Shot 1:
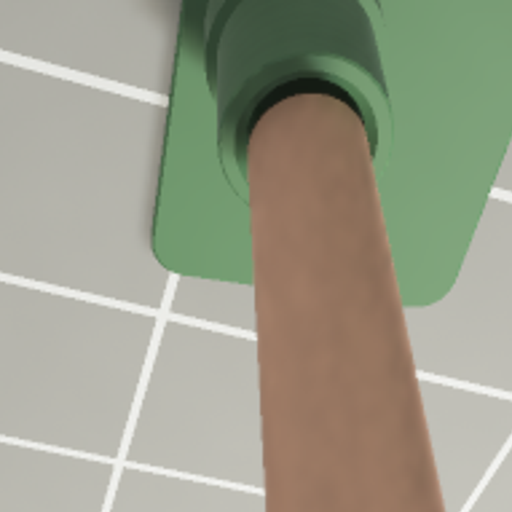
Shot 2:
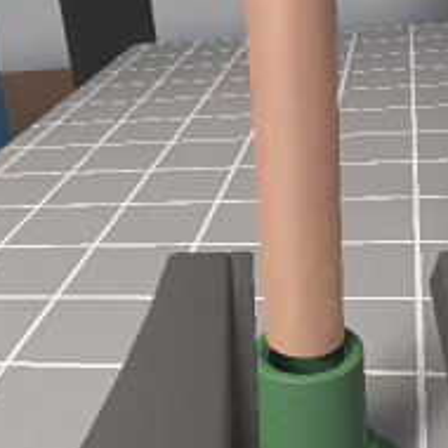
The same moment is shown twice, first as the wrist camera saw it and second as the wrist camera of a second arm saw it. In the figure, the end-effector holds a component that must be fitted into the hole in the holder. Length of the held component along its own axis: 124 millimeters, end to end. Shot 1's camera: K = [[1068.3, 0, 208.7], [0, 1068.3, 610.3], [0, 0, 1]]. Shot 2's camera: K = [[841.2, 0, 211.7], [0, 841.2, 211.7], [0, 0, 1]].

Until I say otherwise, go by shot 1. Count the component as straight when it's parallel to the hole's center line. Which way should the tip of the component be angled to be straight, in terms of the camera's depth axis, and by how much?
Toward the camera, 2°
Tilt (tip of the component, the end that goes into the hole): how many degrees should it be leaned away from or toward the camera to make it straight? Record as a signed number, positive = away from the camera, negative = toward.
-2°
